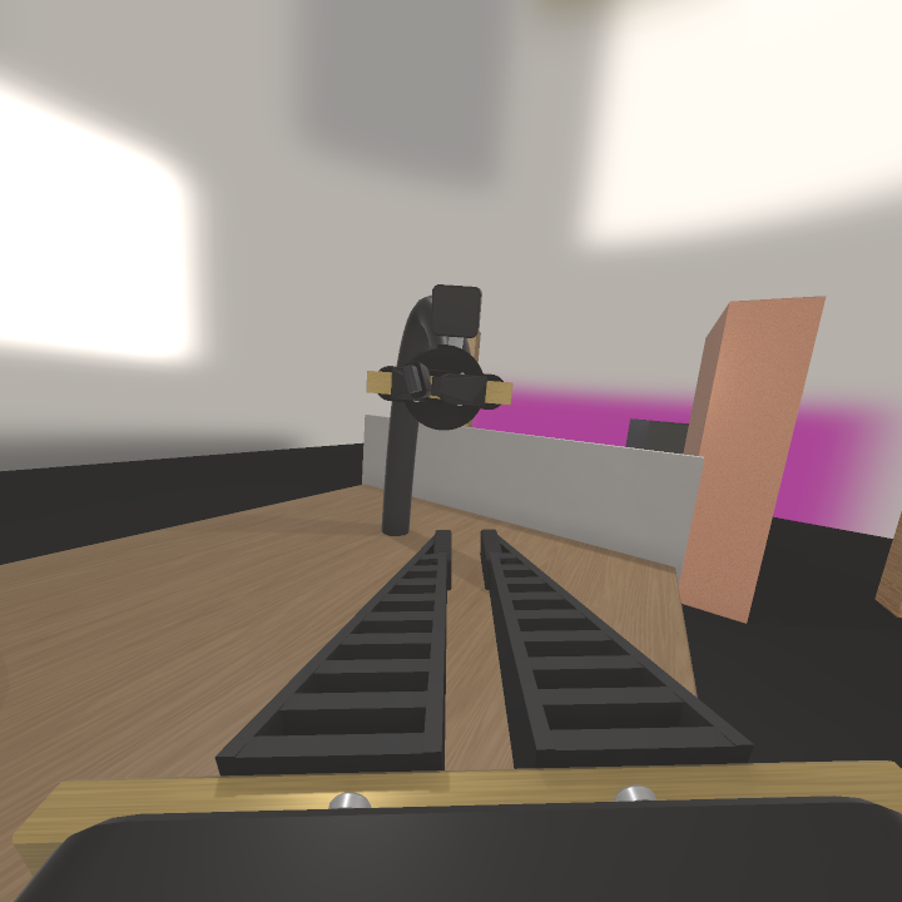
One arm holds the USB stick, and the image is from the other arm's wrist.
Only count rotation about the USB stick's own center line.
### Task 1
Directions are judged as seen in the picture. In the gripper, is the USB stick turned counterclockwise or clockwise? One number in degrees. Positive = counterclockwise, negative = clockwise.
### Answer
18.2
